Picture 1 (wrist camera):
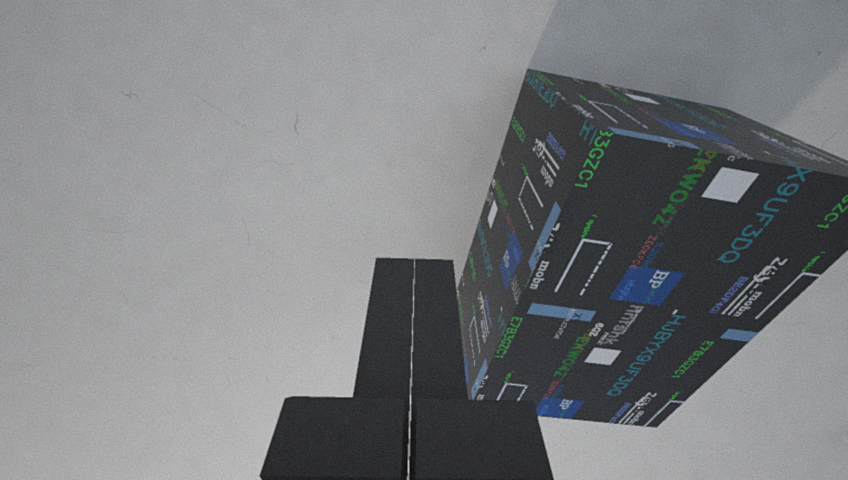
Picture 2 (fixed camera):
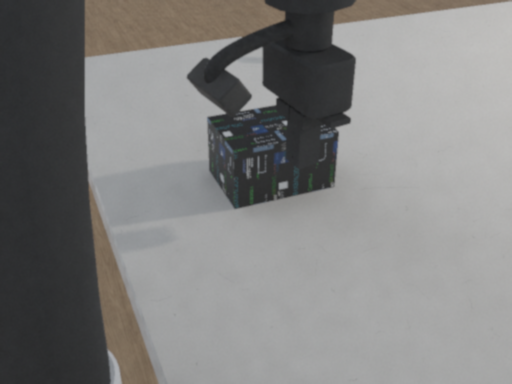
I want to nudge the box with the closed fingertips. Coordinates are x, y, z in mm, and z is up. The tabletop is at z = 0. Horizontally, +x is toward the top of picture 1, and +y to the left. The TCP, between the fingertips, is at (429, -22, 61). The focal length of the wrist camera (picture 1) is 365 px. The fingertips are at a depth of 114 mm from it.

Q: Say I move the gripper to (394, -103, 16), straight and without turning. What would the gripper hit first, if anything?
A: The box
